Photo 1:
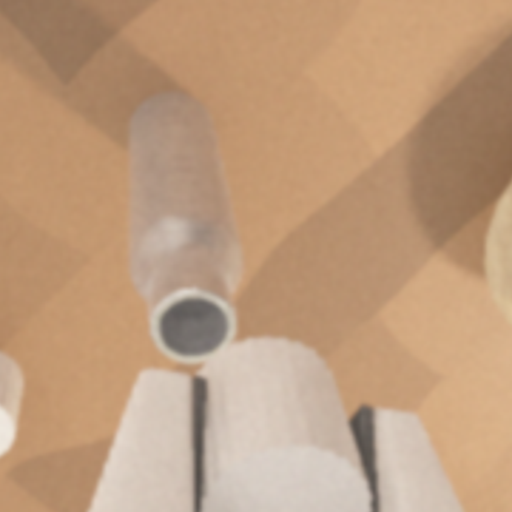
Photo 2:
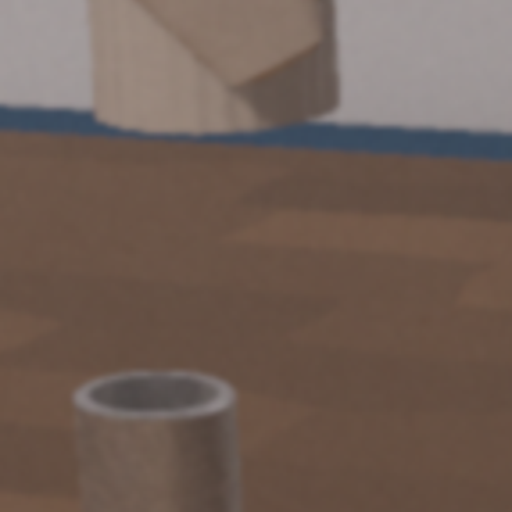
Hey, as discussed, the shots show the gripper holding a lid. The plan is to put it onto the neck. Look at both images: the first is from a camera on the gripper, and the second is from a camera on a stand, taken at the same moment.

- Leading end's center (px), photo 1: [262, 399]
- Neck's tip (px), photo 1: [193, 327]
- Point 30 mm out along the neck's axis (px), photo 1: [208, 461]
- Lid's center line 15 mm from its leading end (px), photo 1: [278, 480]
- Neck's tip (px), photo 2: [153, 393]
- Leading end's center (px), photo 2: [216, 108]
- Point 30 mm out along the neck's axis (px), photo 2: [130, 21]
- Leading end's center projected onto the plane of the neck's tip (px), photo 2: [234, 411]
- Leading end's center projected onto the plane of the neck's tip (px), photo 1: [242, 301]
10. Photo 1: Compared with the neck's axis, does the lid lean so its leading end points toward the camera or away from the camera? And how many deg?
0°
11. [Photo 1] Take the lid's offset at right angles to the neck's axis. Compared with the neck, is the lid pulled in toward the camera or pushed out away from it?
Pulled in
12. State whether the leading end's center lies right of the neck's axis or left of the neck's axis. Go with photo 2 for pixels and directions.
Right
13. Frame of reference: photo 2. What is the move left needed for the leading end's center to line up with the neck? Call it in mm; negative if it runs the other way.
+6.0
